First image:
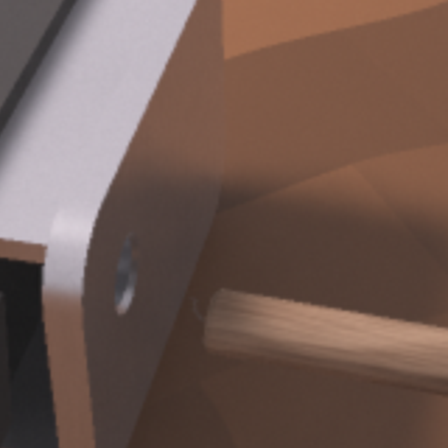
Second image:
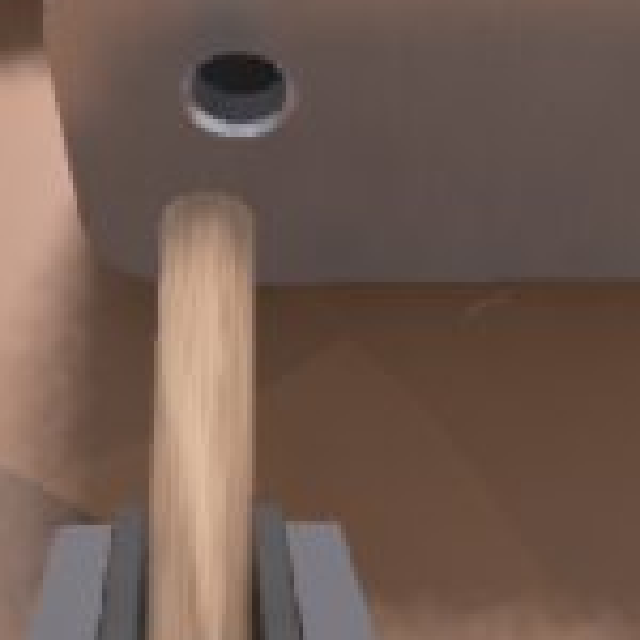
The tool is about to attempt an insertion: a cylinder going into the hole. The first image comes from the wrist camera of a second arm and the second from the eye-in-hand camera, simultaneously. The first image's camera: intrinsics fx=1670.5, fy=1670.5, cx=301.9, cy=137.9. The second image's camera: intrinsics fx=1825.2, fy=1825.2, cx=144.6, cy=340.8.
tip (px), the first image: [209, 319]
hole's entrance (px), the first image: [127, 273]
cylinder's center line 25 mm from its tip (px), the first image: [407, 355]
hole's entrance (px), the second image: [238, 95]
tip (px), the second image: [207, 213]
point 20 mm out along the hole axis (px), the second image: [228, 264]
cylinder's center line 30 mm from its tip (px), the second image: [201, 512]
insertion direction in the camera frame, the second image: [0.07, -0.79, 0.61]
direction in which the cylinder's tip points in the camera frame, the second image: [0.04, -0.82, 0.56]
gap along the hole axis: 1.11 cm
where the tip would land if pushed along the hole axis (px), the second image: [213, 123]
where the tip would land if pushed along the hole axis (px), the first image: [123, 306]
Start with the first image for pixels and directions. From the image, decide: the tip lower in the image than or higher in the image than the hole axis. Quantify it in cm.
lower, 0.42 cm
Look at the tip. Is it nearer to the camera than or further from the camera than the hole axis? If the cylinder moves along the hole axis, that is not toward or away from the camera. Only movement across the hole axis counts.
further
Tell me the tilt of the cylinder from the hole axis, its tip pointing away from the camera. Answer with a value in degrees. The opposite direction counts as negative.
-4
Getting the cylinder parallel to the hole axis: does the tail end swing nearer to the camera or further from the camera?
nearer
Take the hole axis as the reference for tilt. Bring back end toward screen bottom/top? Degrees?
Toward screen top, 2°
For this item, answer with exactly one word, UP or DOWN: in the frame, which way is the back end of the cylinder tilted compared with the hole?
DOWN
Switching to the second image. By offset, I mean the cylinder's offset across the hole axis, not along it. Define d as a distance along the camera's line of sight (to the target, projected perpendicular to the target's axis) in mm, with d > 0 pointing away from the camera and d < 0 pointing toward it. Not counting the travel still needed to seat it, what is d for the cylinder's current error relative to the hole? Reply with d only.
3.7
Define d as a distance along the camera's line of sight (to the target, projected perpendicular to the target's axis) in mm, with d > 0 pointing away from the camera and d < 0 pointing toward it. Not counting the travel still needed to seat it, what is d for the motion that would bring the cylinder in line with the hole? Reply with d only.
-3.7
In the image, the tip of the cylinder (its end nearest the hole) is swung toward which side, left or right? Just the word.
left
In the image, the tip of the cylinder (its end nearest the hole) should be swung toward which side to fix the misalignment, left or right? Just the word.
right
